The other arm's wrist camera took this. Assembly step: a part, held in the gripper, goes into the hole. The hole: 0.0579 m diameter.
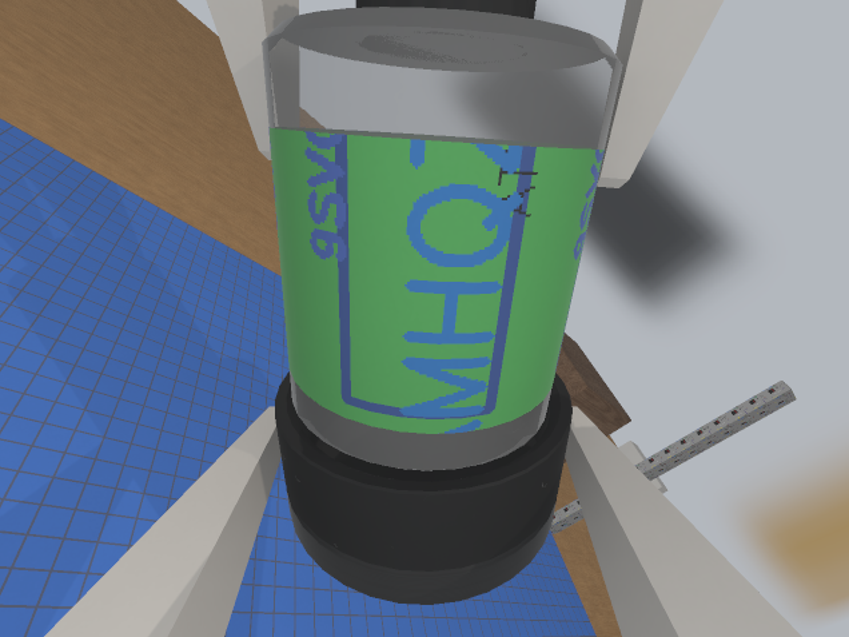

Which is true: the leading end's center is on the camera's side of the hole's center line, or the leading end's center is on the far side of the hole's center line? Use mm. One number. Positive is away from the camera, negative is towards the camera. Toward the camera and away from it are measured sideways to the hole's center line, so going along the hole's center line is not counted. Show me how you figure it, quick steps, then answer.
Leading end at (420, 386), hole at (423, 382)
Gap along the axis ≈ 4.6 mm
Pushed straight in, it lands at (419, 405)
Its miss has a component of 22.9 px towards the camera
Scale that way ≈ 2.5 px/mm
Offset = 22.9 / 2.5 = 9.2 mm
Answer: -9.2
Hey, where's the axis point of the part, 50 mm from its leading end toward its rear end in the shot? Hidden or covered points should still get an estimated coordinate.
(437, 125)
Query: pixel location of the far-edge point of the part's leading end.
(421, 336)
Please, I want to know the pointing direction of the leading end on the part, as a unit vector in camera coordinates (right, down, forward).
[-0.06, 0.91, 0.41]
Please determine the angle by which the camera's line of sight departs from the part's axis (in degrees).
57 deg
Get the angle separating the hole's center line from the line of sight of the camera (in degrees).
58 deg
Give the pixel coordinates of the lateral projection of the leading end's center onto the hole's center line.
(424, 365)
